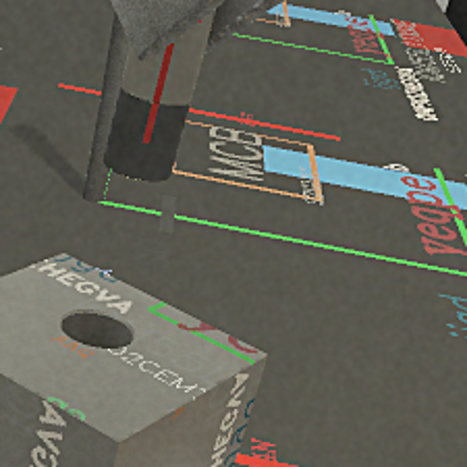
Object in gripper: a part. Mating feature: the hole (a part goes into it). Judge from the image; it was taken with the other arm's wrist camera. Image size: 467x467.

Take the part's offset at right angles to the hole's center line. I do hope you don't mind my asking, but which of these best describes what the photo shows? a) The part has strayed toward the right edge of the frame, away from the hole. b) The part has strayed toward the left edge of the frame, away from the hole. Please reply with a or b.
a

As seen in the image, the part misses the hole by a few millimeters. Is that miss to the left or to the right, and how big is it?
To the right, 0.8 mm

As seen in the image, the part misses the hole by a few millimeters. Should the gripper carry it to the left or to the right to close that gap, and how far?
To the left, 0.8 mm
